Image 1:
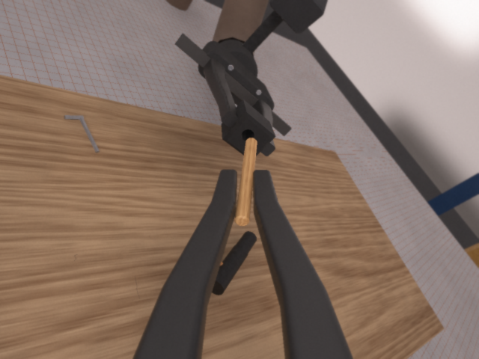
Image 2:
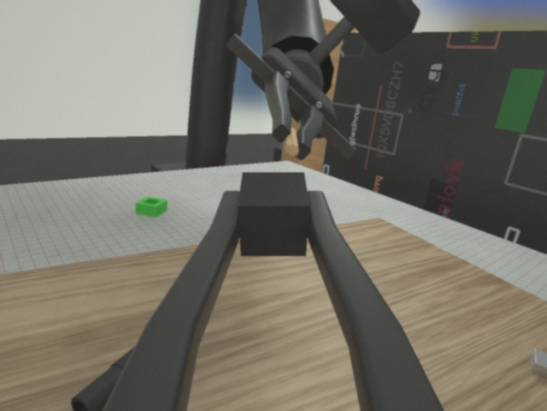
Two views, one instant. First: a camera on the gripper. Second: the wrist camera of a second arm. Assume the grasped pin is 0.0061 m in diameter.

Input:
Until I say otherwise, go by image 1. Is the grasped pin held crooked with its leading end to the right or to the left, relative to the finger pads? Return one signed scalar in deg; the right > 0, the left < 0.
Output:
4
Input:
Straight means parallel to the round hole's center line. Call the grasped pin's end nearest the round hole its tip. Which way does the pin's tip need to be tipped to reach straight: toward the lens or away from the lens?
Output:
Away from the lens, by 6°.
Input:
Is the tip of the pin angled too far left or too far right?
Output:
Too far right
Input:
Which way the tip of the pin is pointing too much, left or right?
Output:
It points too much to the right.
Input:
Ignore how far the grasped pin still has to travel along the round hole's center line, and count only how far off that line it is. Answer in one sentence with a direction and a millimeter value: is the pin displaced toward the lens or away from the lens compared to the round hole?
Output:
It is displaced 8.8 mm toward the lens.
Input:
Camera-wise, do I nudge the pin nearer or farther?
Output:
farther
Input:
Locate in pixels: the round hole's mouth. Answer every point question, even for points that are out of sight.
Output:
(247, 135)
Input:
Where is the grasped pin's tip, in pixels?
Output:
(251, 141)
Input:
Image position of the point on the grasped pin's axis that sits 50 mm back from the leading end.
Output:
(243, 209)
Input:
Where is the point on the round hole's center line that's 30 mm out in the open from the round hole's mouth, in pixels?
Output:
(253, 158)
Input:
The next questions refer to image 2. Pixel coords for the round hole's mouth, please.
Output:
(279, 191)
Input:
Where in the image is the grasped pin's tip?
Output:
(292, 150)
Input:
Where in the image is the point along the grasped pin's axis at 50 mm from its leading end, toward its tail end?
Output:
(290, 133)
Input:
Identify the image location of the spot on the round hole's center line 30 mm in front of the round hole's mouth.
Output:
(278, 160)
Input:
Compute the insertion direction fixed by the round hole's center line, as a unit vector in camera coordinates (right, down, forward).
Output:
[0.00, 0.55, -0.84]
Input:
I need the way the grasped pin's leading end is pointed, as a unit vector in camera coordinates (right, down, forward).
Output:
[-0.03, 0.35, -0.94]
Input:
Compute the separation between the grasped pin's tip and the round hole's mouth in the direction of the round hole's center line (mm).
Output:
27.5 mm
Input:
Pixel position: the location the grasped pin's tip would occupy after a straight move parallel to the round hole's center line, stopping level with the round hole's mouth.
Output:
(295, 178)
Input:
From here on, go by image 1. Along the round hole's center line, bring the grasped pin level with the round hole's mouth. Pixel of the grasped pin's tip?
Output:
(246, 122)
